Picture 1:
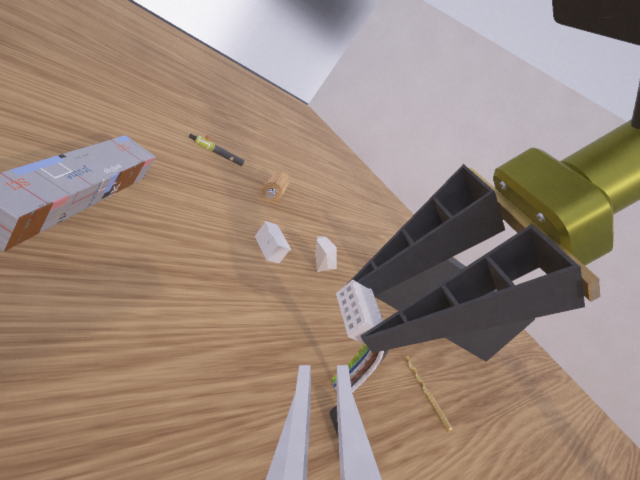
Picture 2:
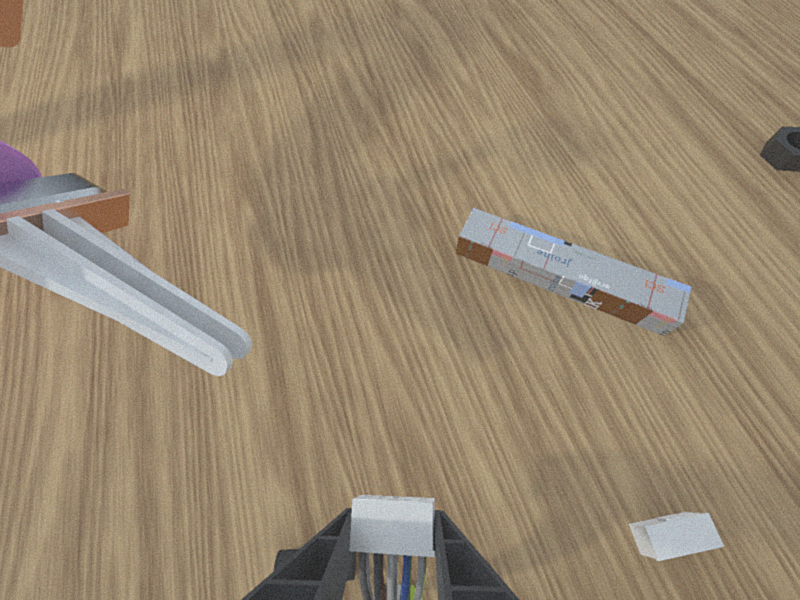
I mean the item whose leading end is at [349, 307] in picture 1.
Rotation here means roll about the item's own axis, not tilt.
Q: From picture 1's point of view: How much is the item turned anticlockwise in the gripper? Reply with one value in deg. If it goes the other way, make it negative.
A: -7

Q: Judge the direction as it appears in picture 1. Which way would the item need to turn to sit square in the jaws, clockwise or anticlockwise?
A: anticlockwise

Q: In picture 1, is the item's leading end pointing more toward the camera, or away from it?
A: toward

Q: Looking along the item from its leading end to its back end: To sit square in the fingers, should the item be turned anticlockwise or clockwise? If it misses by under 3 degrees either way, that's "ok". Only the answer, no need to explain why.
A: anticlockwise
